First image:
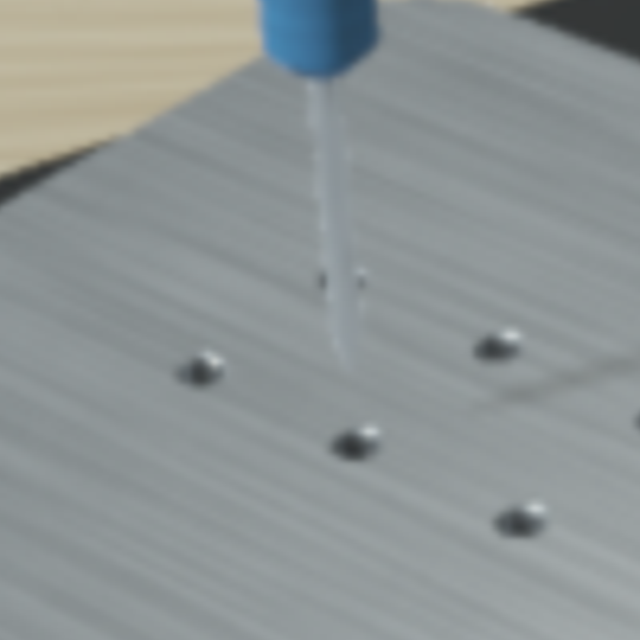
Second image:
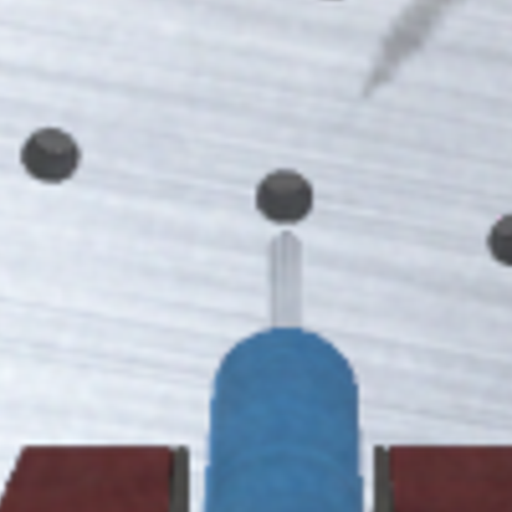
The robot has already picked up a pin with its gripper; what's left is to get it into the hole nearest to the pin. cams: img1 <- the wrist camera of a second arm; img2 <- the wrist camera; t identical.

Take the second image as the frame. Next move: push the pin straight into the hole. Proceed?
Yes. It's lined up and straight, so slide it straight in.
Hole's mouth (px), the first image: (356, 444)
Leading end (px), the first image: (350, 370)
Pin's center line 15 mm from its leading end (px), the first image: (335, 206)
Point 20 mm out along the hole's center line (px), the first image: (338, 229)
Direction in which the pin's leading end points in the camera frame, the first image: [0.04, 0.81, 0.59]
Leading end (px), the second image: (286, 231)
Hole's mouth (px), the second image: (285, 197)
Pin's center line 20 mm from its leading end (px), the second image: (285, 337)
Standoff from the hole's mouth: 7.1 mm
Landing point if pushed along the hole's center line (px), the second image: (286, 198)
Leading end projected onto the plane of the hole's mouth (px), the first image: (356, 445)
